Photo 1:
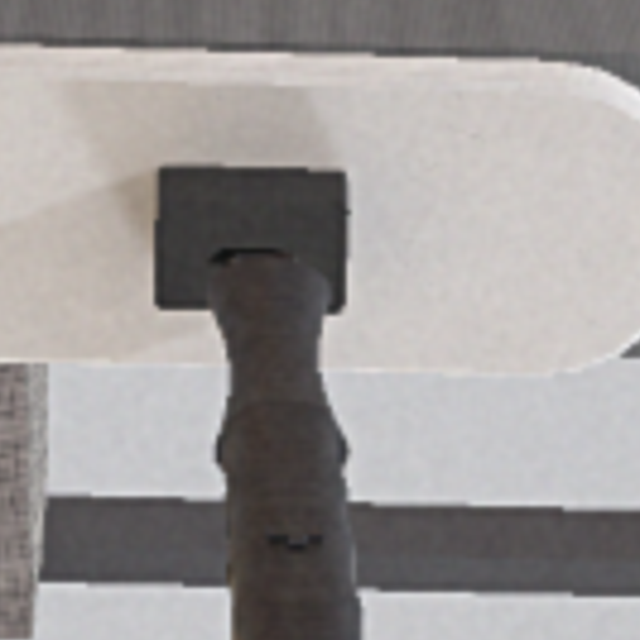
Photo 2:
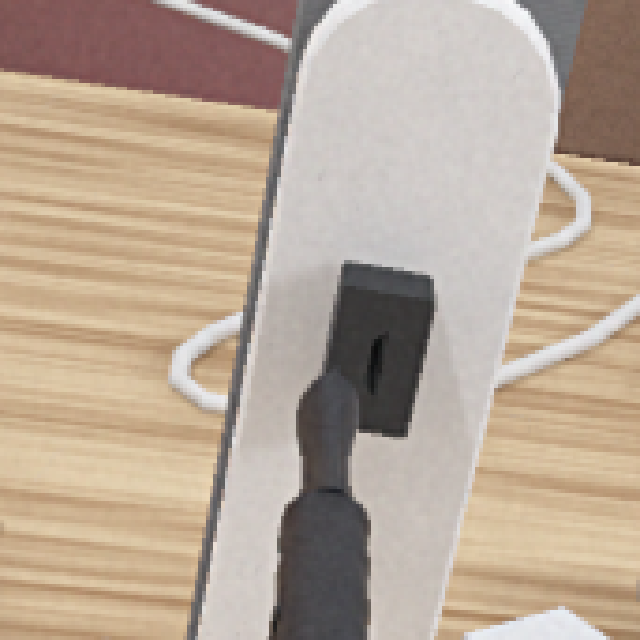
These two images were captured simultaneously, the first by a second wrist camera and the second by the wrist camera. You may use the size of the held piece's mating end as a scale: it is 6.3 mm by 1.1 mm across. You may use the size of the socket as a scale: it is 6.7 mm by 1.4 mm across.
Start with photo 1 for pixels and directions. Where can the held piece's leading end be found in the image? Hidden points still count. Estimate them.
[265, 262]

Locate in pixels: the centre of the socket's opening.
[251, 257]

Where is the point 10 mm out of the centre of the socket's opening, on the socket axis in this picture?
[251, 316]

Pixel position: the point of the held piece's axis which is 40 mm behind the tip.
[289, 540]

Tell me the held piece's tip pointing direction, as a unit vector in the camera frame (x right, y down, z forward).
[-0.03, -0.56, 0.83]

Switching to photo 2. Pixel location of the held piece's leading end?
[327, 395]

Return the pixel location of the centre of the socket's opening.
[375, 363]

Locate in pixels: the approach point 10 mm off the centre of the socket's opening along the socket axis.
[376, 408]

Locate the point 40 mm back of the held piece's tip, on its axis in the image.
[321, 600]

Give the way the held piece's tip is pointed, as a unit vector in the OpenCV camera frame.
[0.03, -0.53, 0.85]

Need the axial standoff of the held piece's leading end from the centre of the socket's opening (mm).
10.7 mm

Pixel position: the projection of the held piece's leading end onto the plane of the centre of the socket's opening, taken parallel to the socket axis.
[328, 347]

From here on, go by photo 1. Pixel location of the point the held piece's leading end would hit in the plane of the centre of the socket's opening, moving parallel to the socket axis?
[264, 199]

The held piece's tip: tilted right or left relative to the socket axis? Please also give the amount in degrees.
Left, 2°

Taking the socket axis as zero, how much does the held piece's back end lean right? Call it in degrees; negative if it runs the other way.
2

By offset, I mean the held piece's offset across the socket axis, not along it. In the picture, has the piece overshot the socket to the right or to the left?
It has overshot to the right.

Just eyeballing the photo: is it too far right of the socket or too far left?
It's too far right.

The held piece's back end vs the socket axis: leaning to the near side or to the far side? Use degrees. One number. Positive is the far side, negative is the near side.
-1

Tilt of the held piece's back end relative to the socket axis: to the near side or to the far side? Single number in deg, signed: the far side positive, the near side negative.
-1

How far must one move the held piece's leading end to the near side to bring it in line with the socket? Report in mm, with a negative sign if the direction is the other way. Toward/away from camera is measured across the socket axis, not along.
-4.6

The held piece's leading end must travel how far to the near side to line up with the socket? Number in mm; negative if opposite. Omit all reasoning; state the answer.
-4.6

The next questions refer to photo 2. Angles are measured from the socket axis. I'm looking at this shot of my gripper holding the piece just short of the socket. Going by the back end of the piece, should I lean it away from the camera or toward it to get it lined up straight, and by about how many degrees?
Away from the camera, 2°

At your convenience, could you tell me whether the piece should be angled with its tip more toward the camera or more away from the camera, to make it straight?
Toward
